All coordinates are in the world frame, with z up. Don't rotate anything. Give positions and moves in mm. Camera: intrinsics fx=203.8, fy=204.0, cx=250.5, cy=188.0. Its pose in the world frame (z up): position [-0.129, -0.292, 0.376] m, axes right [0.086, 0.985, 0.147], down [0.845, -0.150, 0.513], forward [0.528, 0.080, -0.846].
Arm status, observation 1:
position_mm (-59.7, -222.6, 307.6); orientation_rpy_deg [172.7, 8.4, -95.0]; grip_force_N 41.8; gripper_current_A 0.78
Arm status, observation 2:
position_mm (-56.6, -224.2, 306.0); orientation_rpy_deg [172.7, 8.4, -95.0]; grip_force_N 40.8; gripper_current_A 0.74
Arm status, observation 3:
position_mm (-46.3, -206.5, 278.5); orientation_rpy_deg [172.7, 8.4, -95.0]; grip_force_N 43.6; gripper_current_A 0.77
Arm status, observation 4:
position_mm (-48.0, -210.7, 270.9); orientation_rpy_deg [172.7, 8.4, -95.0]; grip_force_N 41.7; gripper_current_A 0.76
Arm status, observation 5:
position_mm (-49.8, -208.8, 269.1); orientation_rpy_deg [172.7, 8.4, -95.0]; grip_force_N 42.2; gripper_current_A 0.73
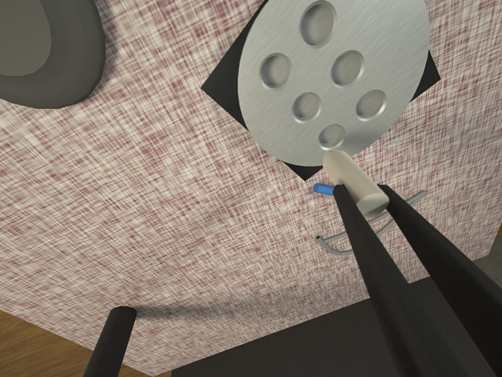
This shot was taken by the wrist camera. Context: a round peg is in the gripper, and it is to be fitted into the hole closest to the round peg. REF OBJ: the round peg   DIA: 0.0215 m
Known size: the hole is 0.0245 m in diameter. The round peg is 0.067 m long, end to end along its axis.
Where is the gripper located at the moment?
(-49.8, -208.8, 269.1)
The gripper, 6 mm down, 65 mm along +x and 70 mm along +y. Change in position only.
(65.0, 70.0, -6.0)
